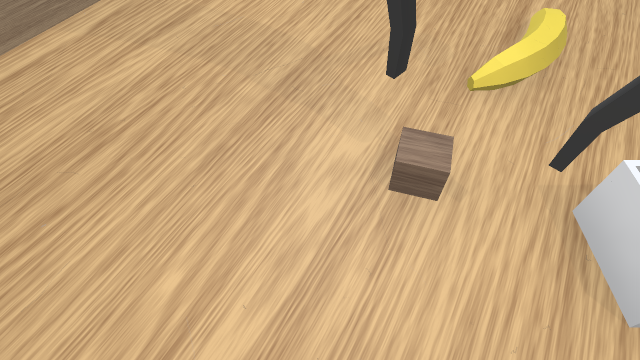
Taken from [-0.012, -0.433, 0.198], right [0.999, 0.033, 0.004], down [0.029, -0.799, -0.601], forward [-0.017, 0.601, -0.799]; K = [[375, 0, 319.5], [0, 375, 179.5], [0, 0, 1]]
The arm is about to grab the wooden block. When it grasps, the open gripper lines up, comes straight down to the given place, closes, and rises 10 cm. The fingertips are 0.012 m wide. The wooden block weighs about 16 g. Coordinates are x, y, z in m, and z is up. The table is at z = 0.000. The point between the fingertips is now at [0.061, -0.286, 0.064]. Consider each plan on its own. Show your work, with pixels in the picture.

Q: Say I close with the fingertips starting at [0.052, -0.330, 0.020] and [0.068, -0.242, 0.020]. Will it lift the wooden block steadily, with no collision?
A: Open fingertips: [443, 229] and [444, 117]
Their height above the table: 0.020 m
Way in: clear.
The fingers overlap it by 0.009 m from their tips.
Width at the pads: 0.029 m
Once gripped, the pads press on it head-on.
Weight: about 16 g
Center of mass: [420, 164], 0.013 m horizontally from the middle of where it's gripped
The pads can hold that.
Answer: Yes.

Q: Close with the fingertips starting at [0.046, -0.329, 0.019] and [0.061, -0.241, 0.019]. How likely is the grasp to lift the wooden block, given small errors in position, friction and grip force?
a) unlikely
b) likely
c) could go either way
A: Open fingertips: [430, 228] and [434, 116]
Their height above the table: 0.019 m
Way in: clear.
The fingers overlap it by 0.010 m from their tips.
Width at the pads: 0.029 m
Once gripped, the pads press on it about 5° from head-on.
Weight: about 16 g
Center of mass: [420, 164], 0.007 m horizontally from the middle of where it's gripped
The pads can hold that.
Answer: b

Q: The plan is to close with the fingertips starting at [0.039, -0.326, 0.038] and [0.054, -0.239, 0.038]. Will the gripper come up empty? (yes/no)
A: Open fingertips: [425, 204] and [430, 91]
Their height above the table: 0.038 m
Way in: clear.
Between the pads: nothing. They close 0.009 m short of it.
Answer: yes

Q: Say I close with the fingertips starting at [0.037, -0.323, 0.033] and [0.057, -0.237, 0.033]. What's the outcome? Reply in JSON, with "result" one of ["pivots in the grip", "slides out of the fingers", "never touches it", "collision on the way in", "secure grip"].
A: Open fingertips: [417, 204] and [433, 95]
Their height above the table: 0.033 m
Way in: clear.
Between the pads: nothing. They close 0.004 m short of it.
Answer: {"result": "never touches it"}

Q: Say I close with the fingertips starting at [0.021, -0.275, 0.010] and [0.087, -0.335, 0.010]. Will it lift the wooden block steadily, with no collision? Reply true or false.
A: Open fingertips: [376, 161] and [502, 248]
Their height above the table: 0.010 m
Way in: clear.
The fingers overlap it by 0.019 m from their tips.
They meet a corner or a slope.
That's too steep for friction to hold.
Answer: false

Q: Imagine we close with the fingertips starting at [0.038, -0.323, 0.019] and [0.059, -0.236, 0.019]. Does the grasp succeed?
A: Open fingertips: [414, 218] and [429, 111]
Their height above the table: 0.019 m
Way in: clear.
The fingers overlap it by 0.011 m from their tips.
Width at the pads: 0.028 m
Once gripped, the pads press on it head-on.
Weight: about 16 g
Center of mass: [420, 164], 0.001 m horizontally from the middle of where it's gripped
The pads can hold that.
Answer: Yes

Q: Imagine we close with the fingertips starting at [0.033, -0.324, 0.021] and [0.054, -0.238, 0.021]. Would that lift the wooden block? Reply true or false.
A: Open fingertips: [407, 218] and [424, 111]
Their height above the table: 0.021 m
Way in: clear.
The fingers overlap it by 0.009 m from their tips.
Width at the pads: 0.029 m
Once gripped, the pads press on it head-on.
Weight: about 16 g
Center of mass: [420, 164], 0.003 m horizontally from the middle of where it's gripped
The pads can hold that.
Answer: true
